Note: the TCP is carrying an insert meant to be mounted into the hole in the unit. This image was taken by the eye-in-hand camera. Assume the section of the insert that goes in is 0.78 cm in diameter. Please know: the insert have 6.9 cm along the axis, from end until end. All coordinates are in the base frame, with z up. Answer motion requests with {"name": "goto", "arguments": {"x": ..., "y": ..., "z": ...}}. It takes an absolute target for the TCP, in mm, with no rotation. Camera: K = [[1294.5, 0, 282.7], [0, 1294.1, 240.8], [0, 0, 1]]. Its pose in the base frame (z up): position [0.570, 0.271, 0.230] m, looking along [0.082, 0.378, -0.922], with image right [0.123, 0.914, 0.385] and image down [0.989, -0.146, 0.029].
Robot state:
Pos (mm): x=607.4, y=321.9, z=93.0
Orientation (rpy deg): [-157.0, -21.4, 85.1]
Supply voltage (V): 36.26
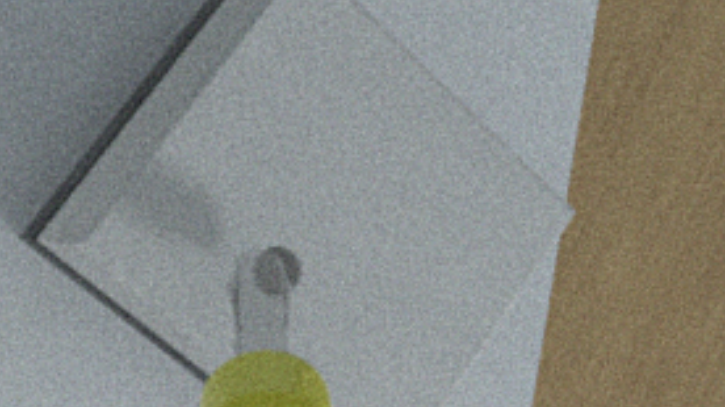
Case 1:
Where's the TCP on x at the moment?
607.4 mm

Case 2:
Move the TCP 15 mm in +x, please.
{"name": "goto", "arguments": {"x": 622.4, "y": 321.9, "z": 93.0}}
